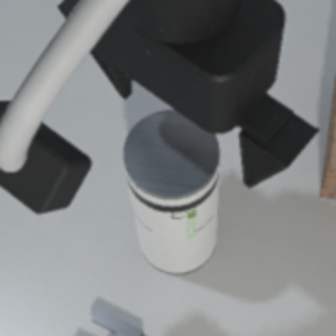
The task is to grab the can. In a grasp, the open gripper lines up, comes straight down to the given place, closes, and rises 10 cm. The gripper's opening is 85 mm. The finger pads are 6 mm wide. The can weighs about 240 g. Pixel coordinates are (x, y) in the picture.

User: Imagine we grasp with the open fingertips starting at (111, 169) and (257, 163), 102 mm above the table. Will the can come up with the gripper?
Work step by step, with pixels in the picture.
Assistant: Way in: clear.
The fingers overlap it by 32 mm from their tips.
Width at the pads: 53 mm
Once gripped, the pads press on it about 5° from head-on.
Weight: about 240 g
Center of mass: (175, 200), 6 mm horizontally from the middle of where it's gripped
The pads can hold that.
Answer: Yes.
